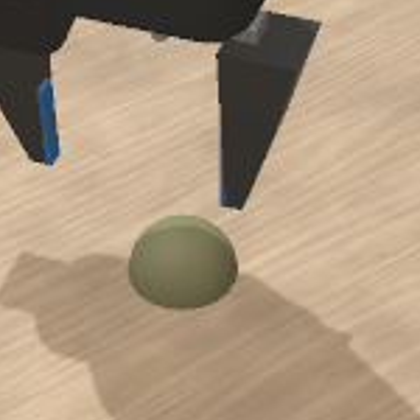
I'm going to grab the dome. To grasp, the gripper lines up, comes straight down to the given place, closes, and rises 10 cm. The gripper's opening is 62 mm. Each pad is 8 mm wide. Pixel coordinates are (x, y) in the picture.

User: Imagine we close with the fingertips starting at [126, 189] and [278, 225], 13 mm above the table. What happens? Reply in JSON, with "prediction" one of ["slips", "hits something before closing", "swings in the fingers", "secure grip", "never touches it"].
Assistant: {"prediction": "never touches it"}
